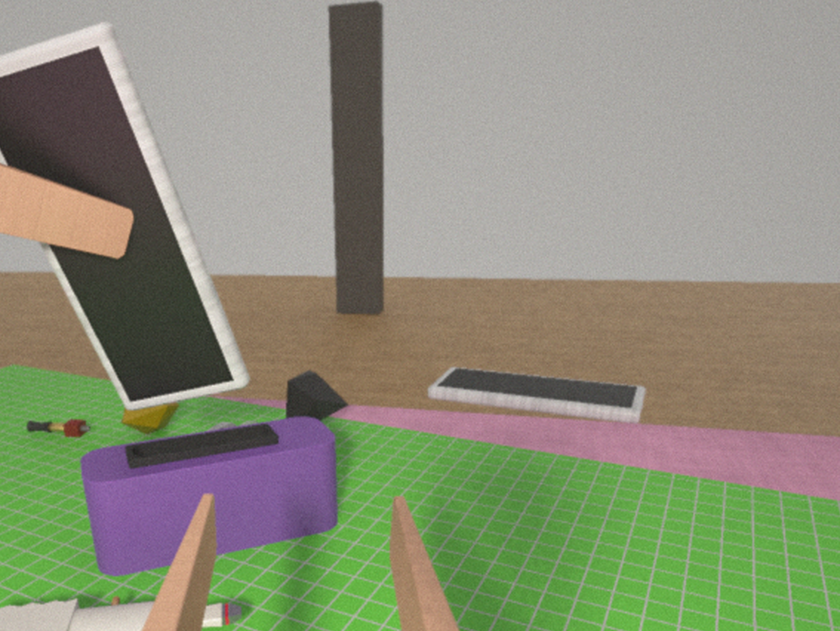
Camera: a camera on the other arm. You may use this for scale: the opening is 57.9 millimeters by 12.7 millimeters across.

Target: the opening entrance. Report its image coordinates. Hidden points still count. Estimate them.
(202, 440)
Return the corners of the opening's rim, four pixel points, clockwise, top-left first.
(130, 446), (264, 425), (272, 434), (133, 457)
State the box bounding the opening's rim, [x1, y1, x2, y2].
[130, 425, 272, 457]
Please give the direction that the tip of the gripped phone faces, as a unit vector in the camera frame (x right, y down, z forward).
[0.26, 0.79, 0.56]
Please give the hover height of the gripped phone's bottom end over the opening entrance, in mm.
20.4
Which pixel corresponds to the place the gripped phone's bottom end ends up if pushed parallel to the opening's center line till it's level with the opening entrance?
(193, 441)
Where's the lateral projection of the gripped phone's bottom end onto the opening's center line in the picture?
(197, 394)
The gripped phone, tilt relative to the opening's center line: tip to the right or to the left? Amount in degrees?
16° right
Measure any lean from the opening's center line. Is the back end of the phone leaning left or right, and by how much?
Left, 16°
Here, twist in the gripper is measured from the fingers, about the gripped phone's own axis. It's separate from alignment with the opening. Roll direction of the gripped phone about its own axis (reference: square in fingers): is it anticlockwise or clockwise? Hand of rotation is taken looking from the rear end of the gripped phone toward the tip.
Clockwise
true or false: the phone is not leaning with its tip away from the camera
false
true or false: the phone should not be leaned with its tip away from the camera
true
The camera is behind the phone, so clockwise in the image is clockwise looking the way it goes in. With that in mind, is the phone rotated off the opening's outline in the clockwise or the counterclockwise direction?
It's rotated off in the clockwise direction.
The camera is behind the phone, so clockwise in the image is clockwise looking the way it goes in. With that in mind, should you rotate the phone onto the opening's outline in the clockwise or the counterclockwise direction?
Rotate it in the counterclockwise direction.
